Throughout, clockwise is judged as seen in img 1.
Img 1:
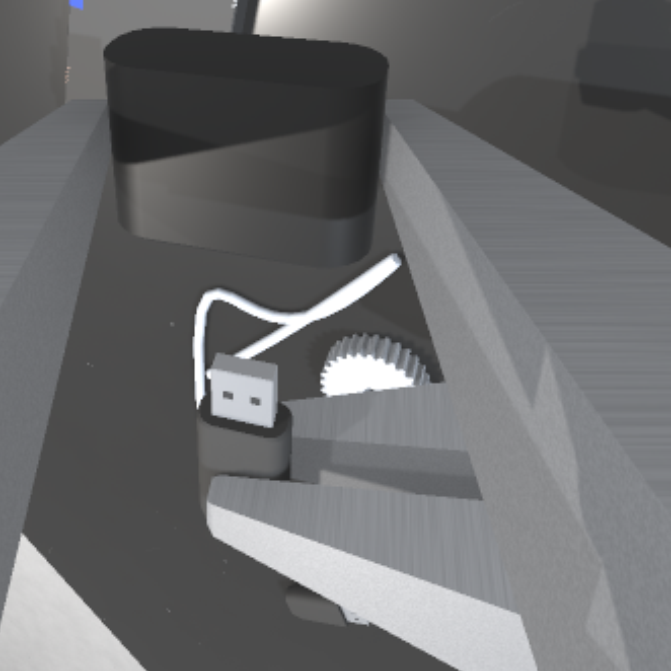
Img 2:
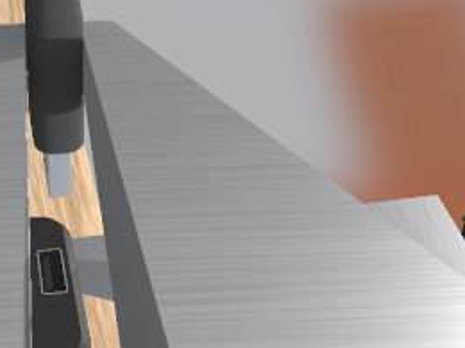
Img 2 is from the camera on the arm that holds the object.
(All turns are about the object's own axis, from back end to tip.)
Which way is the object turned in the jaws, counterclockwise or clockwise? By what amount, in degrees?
clockwise, 4 deg
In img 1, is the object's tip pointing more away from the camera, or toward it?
toward
